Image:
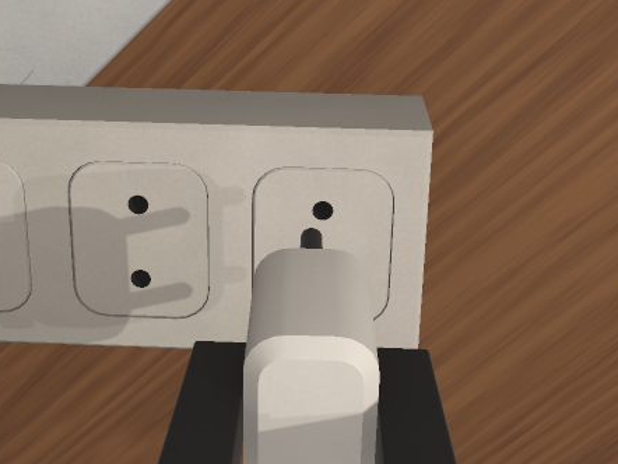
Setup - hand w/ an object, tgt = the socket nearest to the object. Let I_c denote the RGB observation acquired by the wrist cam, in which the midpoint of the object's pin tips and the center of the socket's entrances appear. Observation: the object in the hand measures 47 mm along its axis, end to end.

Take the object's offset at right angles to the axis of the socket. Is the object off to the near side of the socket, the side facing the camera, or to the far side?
near
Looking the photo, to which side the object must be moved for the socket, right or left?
Right
